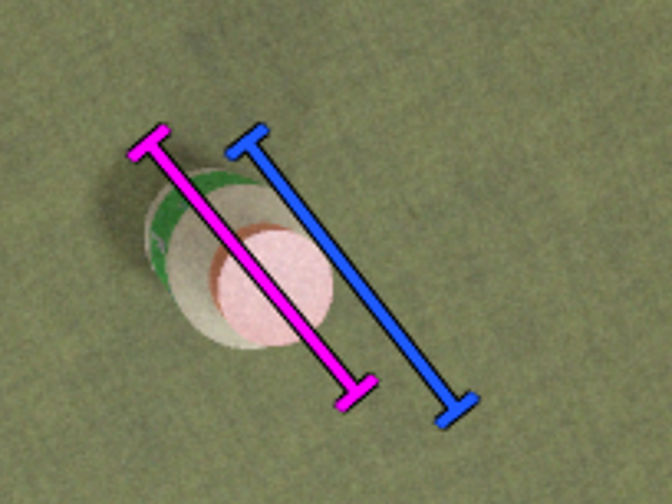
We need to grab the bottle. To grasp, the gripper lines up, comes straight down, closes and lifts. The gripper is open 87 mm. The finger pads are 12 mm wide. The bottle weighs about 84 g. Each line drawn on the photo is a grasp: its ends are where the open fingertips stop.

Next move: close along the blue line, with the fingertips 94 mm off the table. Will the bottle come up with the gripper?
No
